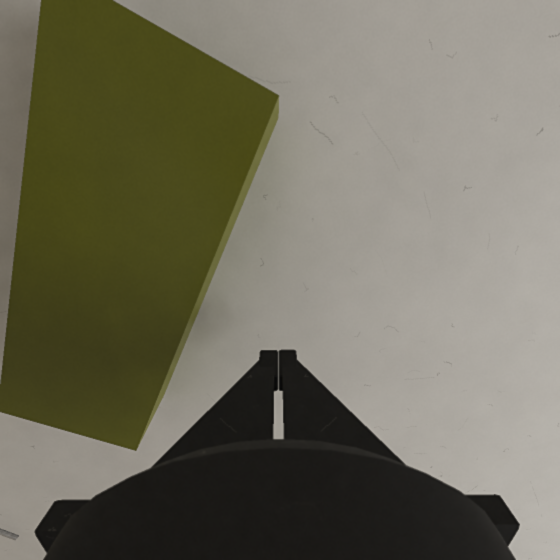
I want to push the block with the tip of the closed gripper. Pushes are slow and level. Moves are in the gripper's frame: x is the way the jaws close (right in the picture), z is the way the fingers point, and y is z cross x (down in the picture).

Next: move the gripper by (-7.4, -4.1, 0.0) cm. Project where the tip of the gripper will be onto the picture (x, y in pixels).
(78, 267)

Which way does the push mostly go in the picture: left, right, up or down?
left

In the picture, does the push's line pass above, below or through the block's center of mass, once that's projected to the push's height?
Through it

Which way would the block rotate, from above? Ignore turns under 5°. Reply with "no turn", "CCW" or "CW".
no turn

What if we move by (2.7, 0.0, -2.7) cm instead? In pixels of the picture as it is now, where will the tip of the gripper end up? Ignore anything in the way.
(356, 406)

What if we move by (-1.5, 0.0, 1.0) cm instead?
(245, 343)

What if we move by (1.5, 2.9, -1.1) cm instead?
(311, 427)

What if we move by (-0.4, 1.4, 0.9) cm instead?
(269, 368)
